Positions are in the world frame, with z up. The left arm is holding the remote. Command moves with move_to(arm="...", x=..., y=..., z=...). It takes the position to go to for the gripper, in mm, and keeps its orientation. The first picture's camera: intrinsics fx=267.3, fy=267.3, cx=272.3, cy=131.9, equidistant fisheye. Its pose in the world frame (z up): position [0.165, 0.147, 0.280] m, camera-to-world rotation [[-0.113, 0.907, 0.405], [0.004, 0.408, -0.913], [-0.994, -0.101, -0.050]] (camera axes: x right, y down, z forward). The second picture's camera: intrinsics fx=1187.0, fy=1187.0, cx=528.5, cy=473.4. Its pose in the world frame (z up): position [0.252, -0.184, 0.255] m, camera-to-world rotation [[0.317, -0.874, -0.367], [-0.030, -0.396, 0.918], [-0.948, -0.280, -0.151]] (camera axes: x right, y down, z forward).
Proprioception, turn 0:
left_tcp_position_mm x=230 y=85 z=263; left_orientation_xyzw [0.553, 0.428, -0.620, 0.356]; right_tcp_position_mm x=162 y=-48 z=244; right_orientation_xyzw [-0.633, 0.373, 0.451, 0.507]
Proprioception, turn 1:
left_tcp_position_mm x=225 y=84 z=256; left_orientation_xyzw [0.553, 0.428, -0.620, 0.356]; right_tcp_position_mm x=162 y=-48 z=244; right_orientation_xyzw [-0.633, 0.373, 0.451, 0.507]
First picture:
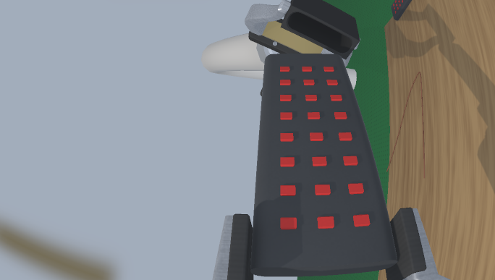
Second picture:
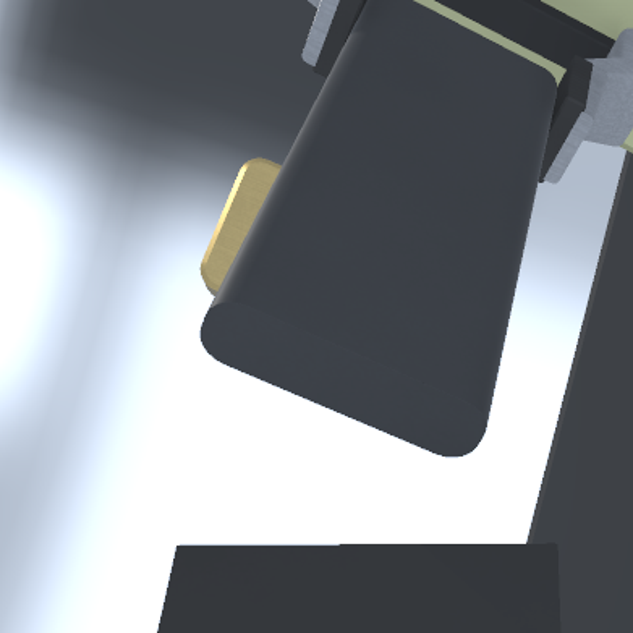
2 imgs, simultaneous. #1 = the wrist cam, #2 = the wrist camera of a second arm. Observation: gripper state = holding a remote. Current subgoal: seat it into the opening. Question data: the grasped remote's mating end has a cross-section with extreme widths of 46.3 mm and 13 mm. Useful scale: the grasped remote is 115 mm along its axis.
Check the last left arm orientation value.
[0.553, 0.428, -0.620, 0.356]
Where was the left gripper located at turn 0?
x=230 y=85 z=263
